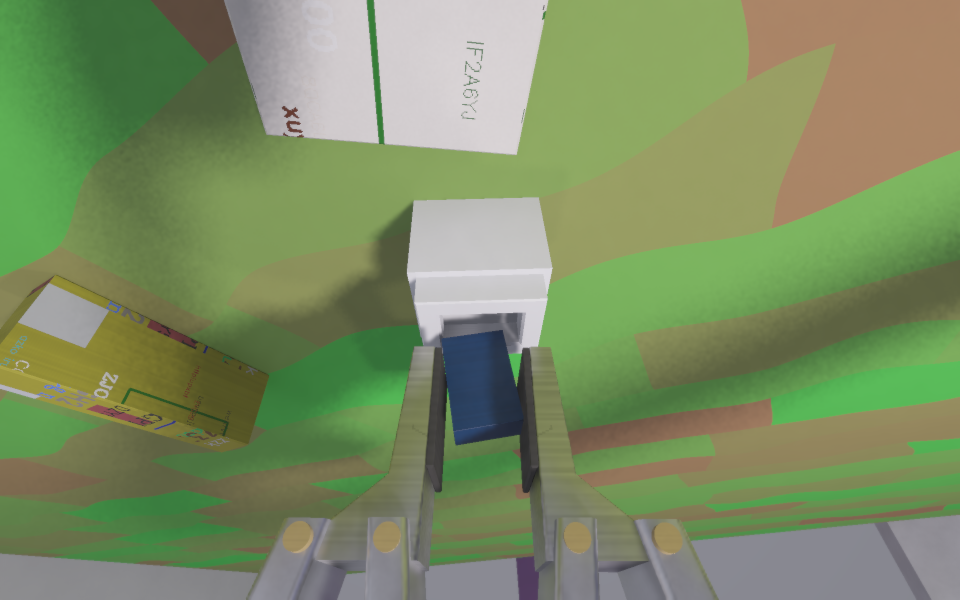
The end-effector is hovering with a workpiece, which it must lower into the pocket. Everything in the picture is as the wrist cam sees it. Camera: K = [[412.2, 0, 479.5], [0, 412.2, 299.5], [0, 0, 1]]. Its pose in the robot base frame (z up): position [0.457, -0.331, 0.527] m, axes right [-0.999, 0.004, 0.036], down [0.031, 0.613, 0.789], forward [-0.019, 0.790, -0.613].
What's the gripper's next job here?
Tilt the workpiece's back end 7 deg to the left, pivoting on its tip. Shift the workpiece 2.4 mm to the right and 4.0 mm nearer to the camera. Then slide it straight in.
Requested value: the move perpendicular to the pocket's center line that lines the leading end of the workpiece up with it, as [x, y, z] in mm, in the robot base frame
[-2.4, -4.0, 0.0]
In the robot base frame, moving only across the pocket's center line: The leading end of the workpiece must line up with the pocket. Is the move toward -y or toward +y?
-y
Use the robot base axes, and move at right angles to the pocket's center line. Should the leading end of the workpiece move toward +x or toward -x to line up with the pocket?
-x
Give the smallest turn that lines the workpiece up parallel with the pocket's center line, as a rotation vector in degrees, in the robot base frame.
[0, 7, 0]
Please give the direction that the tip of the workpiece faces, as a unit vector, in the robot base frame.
[0.13, 0.00, -0.99]
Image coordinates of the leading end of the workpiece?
(472, 343)
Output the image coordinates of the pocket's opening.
(481, 331)
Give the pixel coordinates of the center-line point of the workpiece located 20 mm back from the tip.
(485, 414)
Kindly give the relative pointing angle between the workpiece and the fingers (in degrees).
10 deg
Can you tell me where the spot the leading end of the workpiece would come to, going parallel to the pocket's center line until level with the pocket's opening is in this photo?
(472, 339)
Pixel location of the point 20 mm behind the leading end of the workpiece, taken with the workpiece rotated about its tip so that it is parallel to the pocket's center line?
(474, 415)
